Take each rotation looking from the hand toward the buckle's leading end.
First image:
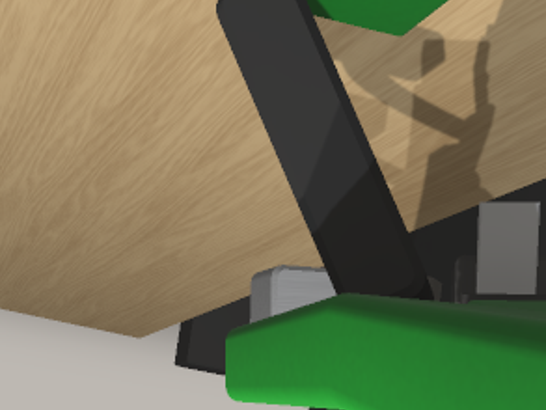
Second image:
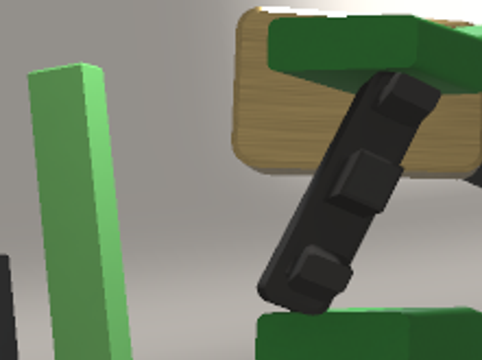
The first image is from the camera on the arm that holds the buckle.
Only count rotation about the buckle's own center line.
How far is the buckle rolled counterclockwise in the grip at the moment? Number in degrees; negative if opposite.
23

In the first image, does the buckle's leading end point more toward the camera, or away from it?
away

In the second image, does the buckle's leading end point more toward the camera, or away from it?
toward
